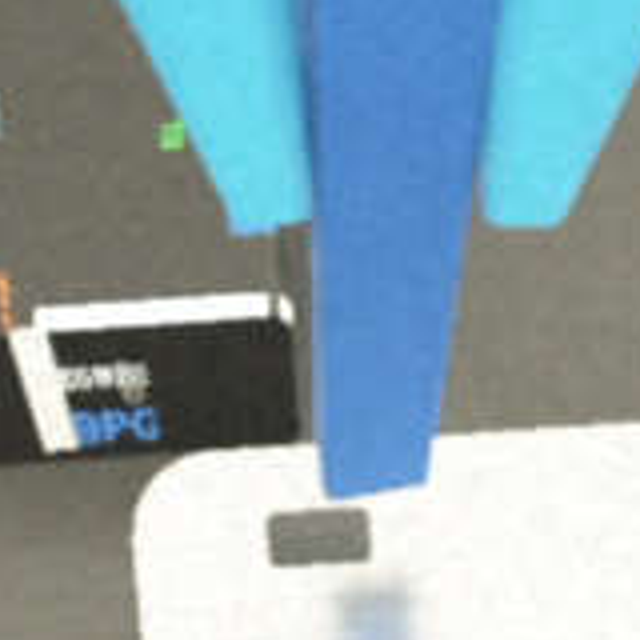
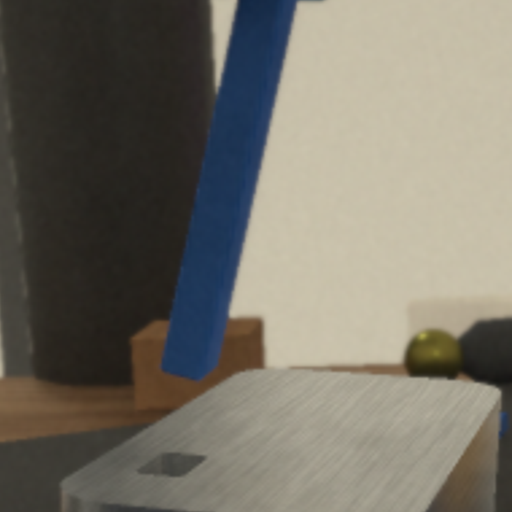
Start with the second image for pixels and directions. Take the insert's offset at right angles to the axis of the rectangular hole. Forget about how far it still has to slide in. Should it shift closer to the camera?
Yes
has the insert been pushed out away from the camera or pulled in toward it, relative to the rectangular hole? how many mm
pushed out away from the camera, 5 mm
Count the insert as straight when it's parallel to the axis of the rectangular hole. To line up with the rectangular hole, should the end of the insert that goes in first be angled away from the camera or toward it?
toward
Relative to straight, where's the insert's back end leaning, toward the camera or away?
It's leaning toward the camera.
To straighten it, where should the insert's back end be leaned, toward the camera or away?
It should be leaned away from the camera.
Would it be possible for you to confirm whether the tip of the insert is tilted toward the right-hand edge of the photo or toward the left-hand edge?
It is tilted toward the left-hand edge.
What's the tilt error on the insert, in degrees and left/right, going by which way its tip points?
11° left
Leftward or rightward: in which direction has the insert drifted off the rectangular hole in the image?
Rightward
